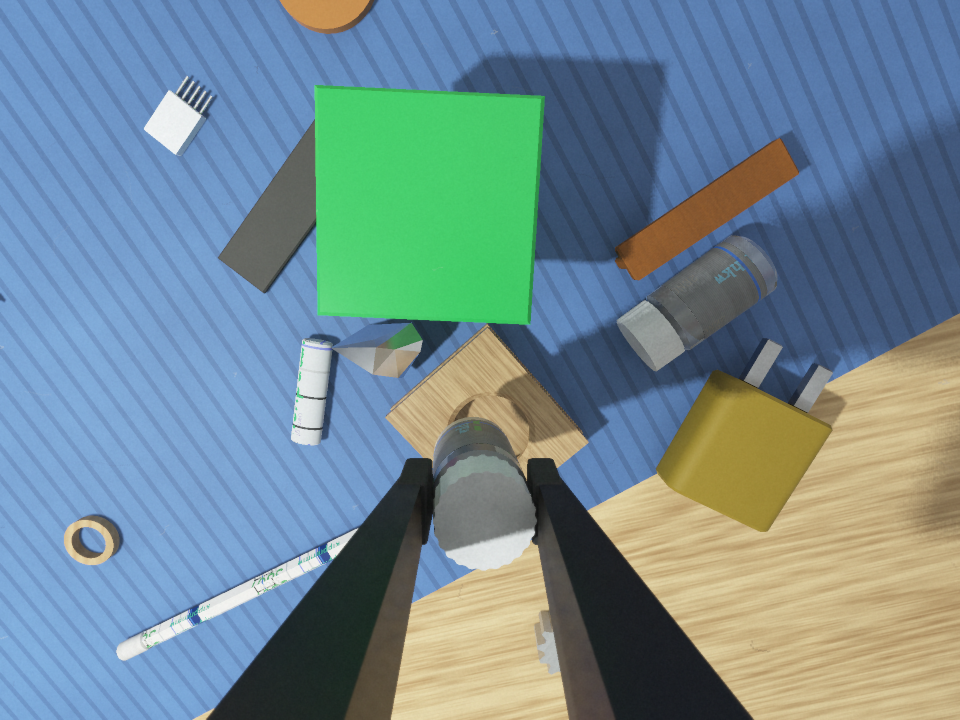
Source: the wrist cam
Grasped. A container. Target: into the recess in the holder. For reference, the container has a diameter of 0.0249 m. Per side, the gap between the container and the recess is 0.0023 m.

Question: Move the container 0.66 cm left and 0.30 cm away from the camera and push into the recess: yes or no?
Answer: No. That move goes the wrong way. Swing the container's rear end 4° left and 3° away from the camera, pivoting on its leading end. Shift the container 0.66 cm right and 0.30 cm away from the camera. Then slide it straight in.
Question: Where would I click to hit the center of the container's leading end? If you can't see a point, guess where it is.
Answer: (472, 452)
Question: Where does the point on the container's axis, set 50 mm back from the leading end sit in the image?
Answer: (484, 518)
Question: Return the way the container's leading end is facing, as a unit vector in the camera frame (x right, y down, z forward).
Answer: [-0.07, -0.13, 0.99]
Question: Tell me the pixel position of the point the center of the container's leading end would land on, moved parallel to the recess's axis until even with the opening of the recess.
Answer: (473, 427)
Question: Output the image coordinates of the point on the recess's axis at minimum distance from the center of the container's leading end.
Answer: (492, 461)
